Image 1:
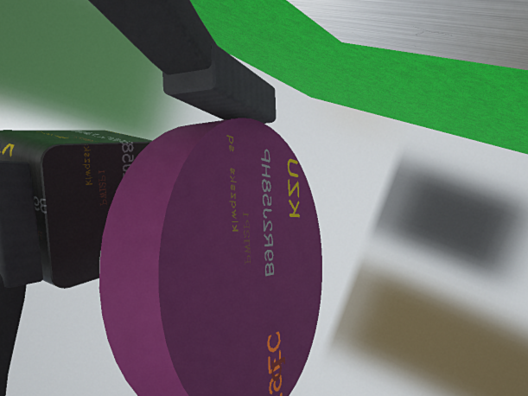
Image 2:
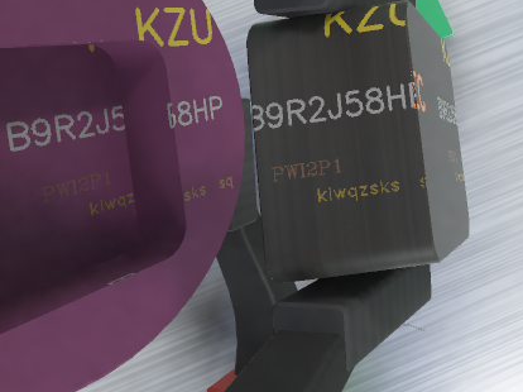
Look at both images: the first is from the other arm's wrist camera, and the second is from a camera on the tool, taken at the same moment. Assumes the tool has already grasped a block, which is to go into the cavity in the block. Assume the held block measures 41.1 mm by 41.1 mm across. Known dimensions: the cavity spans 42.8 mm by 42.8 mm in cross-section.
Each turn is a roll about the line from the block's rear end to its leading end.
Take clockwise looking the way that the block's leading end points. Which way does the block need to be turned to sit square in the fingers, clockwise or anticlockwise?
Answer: Anticlockwise

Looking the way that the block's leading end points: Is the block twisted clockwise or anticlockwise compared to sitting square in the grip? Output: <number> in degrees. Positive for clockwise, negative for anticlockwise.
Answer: 8

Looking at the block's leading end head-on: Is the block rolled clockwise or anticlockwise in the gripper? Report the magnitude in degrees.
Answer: Anticlockwise, 8 degrees
